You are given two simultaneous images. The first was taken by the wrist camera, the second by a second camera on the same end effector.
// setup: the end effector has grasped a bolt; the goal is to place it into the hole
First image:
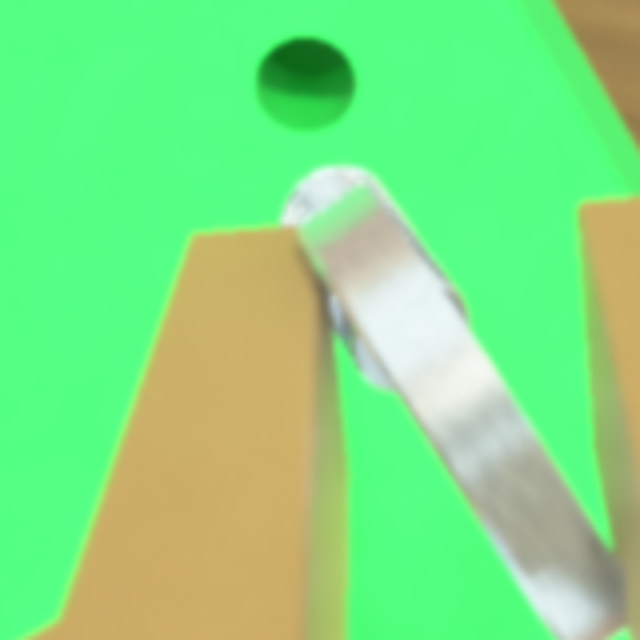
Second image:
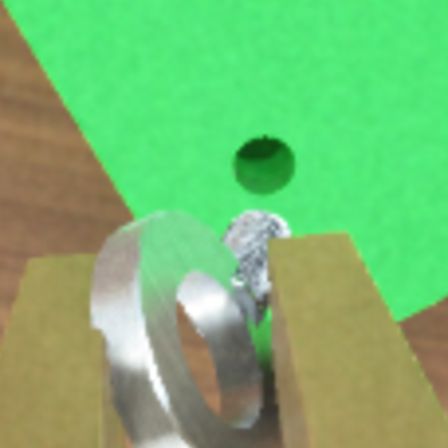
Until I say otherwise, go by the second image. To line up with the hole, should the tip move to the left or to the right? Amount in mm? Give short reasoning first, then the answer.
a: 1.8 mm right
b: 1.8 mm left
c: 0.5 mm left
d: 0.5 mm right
Tip at (260, 240), hole at (264, 165)
Gap along the axis ≈ 17.5 mm
Pushed straight in, it lands at (244, 163)
Its miss has a component of 18.7 px to the left
Scale that way ≈ 10.32 px/mm
Offset = 18.7 / 10.32 = 1.8 mm
=> a
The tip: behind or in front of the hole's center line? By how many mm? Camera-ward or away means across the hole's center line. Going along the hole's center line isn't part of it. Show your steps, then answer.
The second image: tip at (260, 240), hole at (264, 165)
The first image: tip at (332, 216), hole at (305, 84)
Let g be the gap along the axis, d the offset away from the second image's camera, and s the offset to the right in the second image
s ≈ -1.8 mm
In the second image it looks 6.0 mm out along the axis: 0.38 g + 0.92 d + 0.02 s = 6.0
In the first image it looks 6.7 mm out along the axis: 0.37 g - 0.88 d + 0.29 s = 6.7
Solving: g = 17.7 mm, d = -0.8 mm
=> in front, 0.8 mm
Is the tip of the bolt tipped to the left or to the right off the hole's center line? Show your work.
Tip at (260, 240)
30 mm back along its center line: (158, 432)
If it were straight, that would be at (300, 441)
The difference has a component of 137.1 px to the left
At about 15.81 px/mm, that's 137.1 / 15.81 = 8.7 mm
Its back end leans asin(8.7 / 30) = 17° that way, so its tip points to the right
=> right
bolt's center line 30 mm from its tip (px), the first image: (552, 548)
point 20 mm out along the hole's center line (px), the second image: (286, 256)
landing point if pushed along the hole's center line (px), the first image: (337, 88)
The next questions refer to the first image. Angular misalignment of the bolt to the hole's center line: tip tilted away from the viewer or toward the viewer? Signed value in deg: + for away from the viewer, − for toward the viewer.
1
